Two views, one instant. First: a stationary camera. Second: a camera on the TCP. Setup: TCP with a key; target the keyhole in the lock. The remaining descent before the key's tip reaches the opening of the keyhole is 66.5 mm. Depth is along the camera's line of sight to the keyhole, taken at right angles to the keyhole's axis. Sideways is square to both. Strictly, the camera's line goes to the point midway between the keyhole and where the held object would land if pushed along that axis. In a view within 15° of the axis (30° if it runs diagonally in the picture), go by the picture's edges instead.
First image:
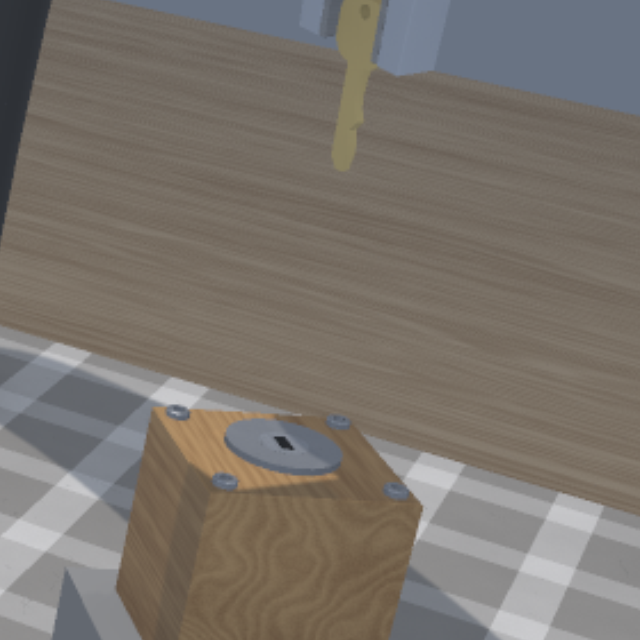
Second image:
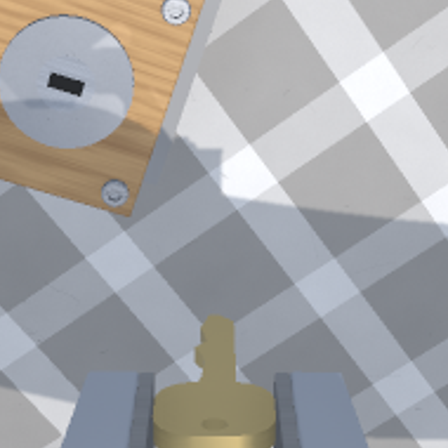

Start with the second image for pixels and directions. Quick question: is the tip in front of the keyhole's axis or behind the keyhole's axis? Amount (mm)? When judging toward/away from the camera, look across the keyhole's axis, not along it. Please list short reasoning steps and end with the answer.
The second image: tip at [214, 322], keyhole at [66, 84]
The first image: tip at [341, 169], keyhole at [283, 443]
Let g be the gap along the axis, d the offset away from the second image's camera, and s the offset to the right in the second image
s ≈ 30.4 mm
In the second image it looks 38.0 mm out along the axis: 0.3 g + 0.94 d - 0.18 s = 38.0
In the first image it looks 76.6 mm out along the axis: 0.92 g + 0.26 d + 0.29 s = 76.6
Solving: g = 66.6 mm, d = 25.0 mm
=> behind, 25.0 mm

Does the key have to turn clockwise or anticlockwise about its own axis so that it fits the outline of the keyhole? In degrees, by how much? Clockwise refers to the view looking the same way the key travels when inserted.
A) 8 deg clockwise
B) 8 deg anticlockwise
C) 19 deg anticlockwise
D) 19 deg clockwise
D

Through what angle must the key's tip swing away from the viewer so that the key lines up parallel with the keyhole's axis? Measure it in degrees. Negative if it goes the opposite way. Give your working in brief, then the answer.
Tip at [214, 322]
30 mm back along its center line: [214, 390]
If it were straight, that would be at [225, 408]
The difference has a component of 17.2 px toward the viewer
At about 5.18 px/mm, that's 17.2 / 5.18 = 3.3 mm
Its back end leans asin(3.3 / 30) = 6° that way, so its tip points away from the viewer
=> -6

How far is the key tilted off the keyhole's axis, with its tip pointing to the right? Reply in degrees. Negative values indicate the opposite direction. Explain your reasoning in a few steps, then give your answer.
Tip at [214, 322]
30 mm back along its center line: [214, 390]
If it were straight, that would be at [225, 408]
The difference has a component of 11.8 px to the left
At about 6.08 px/mm, that's 11.8 / 6.08 = 1.9 mm
Its back end leans asin(1.9 / 30) = 4° that way, so its tip points to the right
=> 4
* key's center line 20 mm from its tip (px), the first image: [354, 101]
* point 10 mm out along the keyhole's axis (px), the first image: [291, 409]
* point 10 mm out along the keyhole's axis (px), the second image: [63, 97]
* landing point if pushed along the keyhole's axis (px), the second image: [197, 189]
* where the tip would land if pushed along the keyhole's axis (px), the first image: [291, 389]
